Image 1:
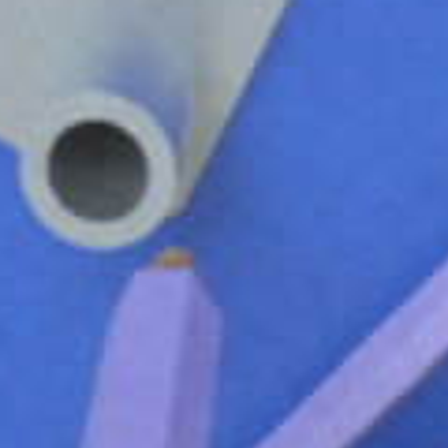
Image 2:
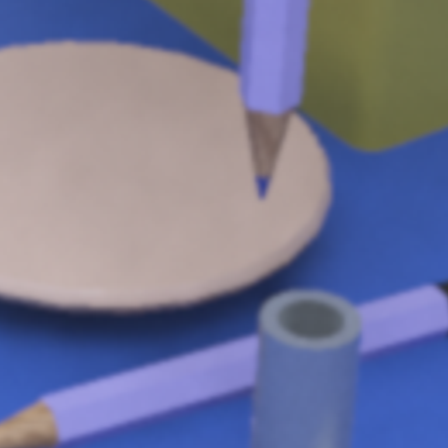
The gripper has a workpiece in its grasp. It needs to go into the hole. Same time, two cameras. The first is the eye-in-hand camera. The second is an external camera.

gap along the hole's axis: 20 mm
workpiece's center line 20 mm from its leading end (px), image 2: (270, 85)
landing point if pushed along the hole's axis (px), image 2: (253, 304)
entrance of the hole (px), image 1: (97, 171)
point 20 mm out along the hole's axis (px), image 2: (320, 210)
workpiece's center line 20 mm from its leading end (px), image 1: (165, 326)
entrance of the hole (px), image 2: (311, 319)
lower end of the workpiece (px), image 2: (261, 197)

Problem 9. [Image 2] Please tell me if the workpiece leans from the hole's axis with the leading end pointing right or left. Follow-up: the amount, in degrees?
0°
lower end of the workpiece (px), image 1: (179, 245)
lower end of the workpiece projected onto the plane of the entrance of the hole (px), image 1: (190, 178)
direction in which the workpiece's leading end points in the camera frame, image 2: [-0.04, 0.88, 0.47]

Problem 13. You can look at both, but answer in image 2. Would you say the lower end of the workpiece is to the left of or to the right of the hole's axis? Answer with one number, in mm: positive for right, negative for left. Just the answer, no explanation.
-9
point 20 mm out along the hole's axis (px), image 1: (77, 238)

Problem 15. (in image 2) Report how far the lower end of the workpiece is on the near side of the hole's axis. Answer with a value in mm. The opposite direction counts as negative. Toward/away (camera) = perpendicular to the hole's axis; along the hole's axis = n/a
-3

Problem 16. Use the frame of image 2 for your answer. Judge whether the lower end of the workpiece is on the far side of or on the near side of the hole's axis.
far side
